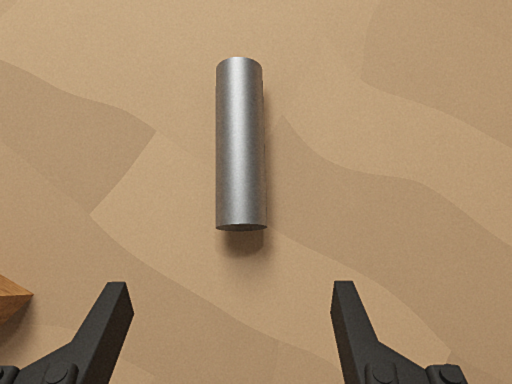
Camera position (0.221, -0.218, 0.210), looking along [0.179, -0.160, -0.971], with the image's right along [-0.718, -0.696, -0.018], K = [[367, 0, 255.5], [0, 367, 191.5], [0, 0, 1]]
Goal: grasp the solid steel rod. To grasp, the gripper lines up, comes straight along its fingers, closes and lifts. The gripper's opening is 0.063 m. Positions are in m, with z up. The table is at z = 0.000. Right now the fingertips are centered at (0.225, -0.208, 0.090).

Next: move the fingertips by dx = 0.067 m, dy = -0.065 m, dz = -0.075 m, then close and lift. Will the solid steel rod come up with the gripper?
Yes

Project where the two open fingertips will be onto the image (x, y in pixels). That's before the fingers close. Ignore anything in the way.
(184, 124) and (294, 123)

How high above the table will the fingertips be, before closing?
0.015 m
